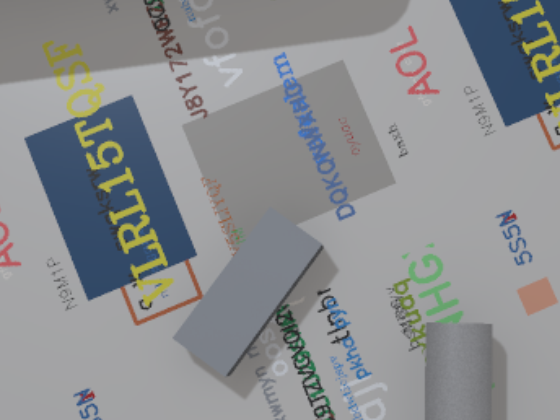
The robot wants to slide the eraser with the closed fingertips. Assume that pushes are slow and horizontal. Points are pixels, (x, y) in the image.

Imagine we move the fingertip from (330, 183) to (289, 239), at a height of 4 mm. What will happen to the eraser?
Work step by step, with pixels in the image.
In the image, it goes mostly down.
The center of mass is at (250, 291).
The push's line passes through the center of mass.
Pushing down, through the center of mass, slides it with almost no turn.
Answer: It slides along with almost no turn.
